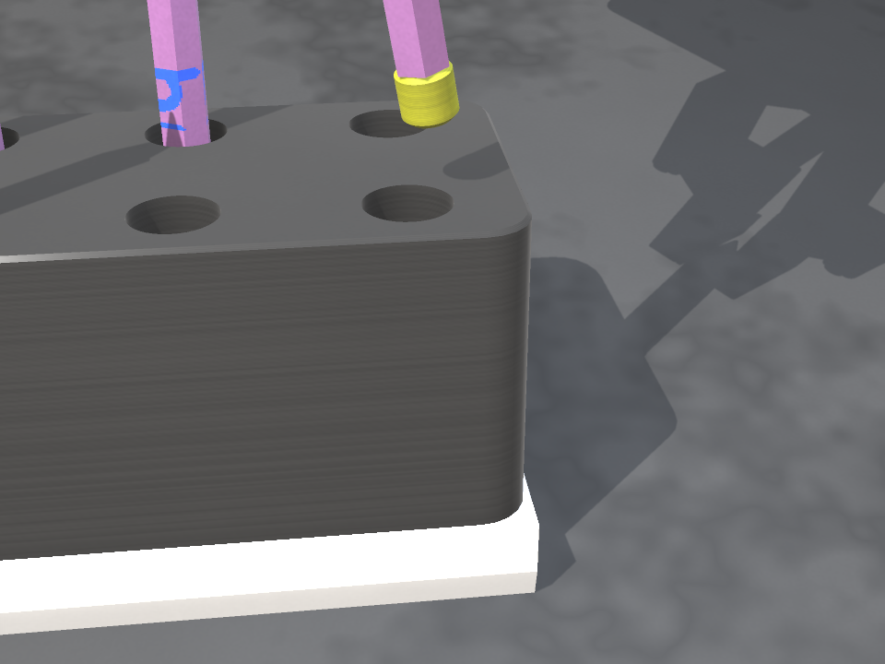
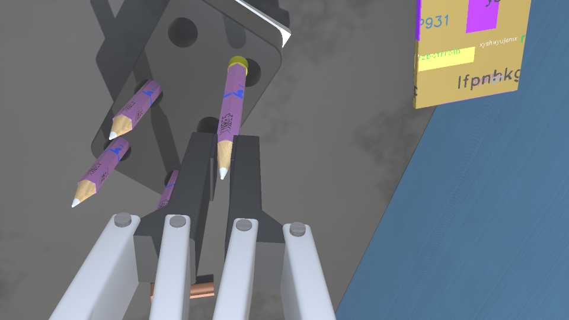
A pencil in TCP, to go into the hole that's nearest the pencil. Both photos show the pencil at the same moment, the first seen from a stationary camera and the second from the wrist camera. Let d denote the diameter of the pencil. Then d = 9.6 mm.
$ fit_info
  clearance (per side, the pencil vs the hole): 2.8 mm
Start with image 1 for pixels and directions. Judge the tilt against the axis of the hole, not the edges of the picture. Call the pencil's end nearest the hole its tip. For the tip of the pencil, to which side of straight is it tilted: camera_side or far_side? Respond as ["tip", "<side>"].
["tip", "far_side"]
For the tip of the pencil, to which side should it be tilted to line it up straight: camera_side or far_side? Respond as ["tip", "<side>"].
["tip", "camera_side"]
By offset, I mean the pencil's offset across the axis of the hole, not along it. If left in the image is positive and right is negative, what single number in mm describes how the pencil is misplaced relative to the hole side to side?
-4.0 mm
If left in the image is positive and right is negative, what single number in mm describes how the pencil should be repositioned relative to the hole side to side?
+4.0 mm
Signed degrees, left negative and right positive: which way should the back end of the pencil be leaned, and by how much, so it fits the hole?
+9°
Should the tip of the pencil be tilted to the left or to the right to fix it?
The tip should be tilted to the left.
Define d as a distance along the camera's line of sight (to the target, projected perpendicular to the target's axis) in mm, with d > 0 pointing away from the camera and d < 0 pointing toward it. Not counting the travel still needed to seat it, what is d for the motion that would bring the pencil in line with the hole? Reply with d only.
-7.0
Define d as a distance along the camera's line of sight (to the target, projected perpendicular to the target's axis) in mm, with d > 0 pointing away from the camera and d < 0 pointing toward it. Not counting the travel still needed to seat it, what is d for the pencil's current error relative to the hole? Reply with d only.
7.0
